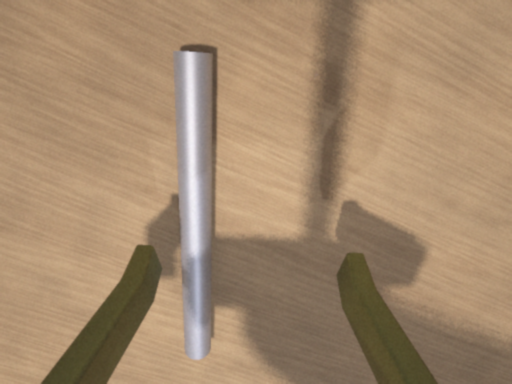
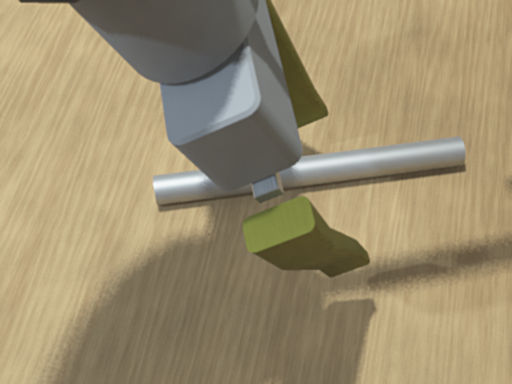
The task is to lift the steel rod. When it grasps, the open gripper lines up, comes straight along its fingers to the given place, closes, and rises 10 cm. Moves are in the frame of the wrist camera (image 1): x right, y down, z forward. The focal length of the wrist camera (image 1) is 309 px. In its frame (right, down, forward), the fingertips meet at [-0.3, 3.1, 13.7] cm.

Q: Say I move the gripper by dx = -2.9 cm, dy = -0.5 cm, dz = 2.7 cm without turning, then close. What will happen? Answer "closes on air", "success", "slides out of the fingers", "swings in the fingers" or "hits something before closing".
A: success

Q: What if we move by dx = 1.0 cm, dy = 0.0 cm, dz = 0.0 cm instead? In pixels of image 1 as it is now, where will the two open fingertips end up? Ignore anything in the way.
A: [181, 258] and [363, 265]
